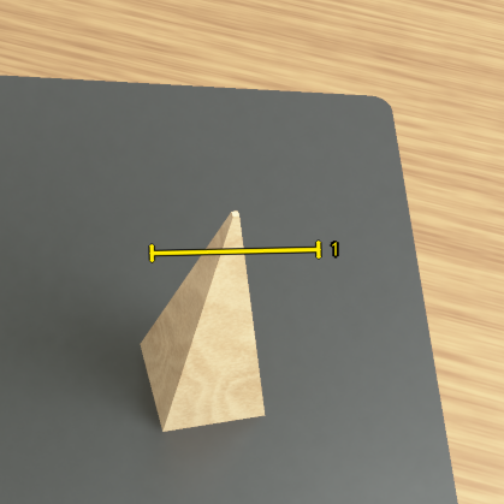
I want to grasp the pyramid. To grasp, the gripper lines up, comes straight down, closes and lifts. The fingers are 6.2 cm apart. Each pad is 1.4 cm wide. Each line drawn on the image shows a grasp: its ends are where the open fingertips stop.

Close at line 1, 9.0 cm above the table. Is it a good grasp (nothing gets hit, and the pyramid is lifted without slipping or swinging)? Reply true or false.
true
